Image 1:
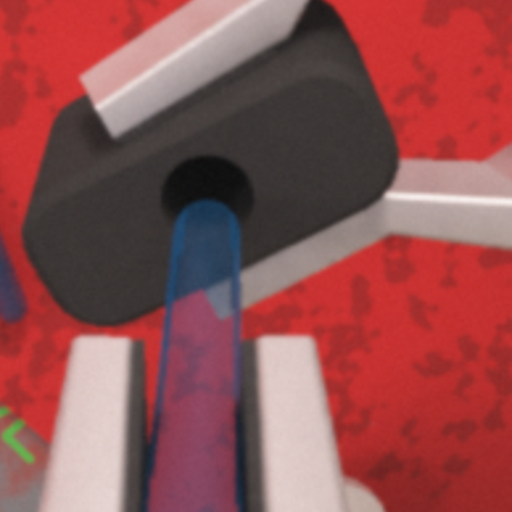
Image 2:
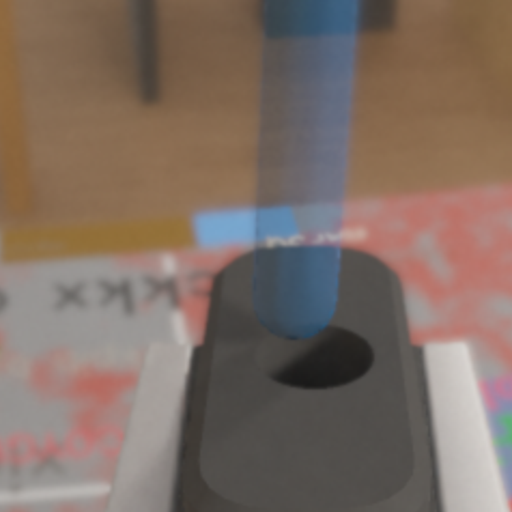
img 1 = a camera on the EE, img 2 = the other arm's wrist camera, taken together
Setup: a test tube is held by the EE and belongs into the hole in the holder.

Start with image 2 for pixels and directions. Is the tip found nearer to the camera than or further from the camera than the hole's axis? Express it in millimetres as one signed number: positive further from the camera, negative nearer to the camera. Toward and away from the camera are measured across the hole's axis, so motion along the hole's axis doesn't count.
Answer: 1.2

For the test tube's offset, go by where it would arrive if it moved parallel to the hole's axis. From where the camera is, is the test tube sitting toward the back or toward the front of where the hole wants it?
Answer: back

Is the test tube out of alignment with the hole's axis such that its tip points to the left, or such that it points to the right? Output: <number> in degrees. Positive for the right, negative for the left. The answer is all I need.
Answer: -3.0
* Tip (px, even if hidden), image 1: (207, 222)
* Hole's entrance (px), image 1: (207, 198)
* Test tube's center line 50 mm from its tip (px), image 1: (198, 411)
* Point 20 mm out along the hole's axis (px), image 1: (209, 265)
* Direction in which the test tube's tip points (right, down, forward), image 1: [0.03, -0.21, 0.98]
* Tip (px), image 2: (292, 332)
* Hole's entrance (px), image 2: (314, 355)
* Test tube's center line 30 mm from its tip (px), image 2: (308, 44)
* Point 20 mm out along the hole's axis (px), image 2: (315, 172)
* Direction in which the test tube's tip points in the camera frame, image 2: [-0.05, 0.94, 0.33]
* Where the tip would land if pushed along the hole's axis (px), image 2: (292, 349)
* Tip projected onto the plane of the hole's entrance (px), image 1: (207, 216)
